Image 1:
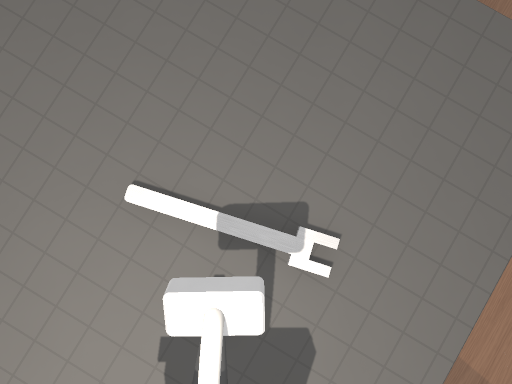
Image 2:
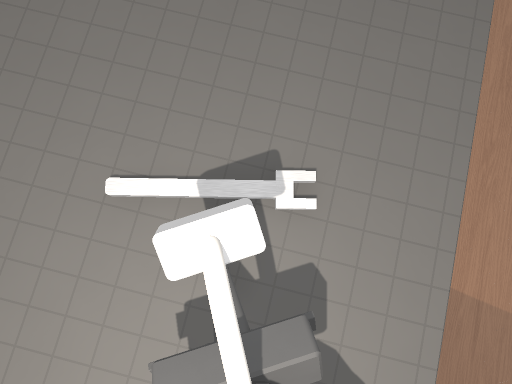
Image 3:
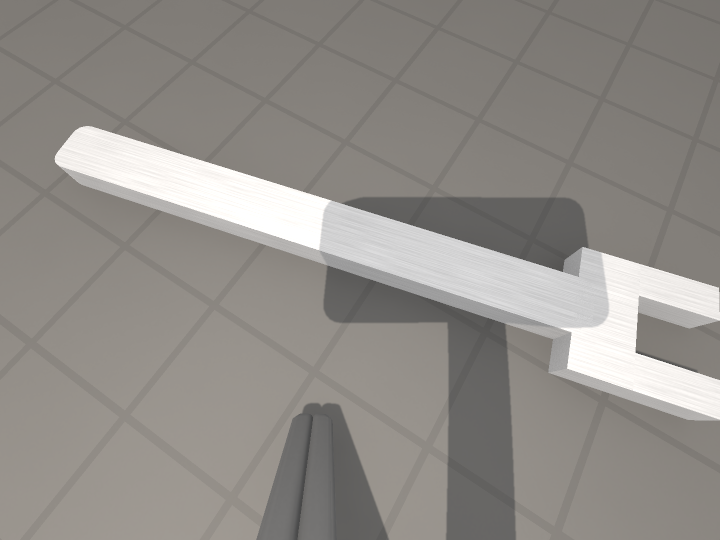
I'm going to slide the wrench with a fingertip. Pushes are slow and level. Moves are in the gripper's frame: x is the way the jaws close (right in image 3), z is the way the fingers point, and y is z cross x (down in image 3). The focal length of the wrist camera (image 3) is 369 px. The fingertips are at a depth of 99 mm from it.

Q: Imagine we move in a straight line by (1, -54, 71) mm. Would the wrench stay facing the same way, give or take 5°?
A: No

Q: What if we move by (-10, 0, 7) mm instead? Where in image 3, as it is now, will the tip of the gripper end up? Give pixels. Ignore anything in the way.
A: (281, 399)
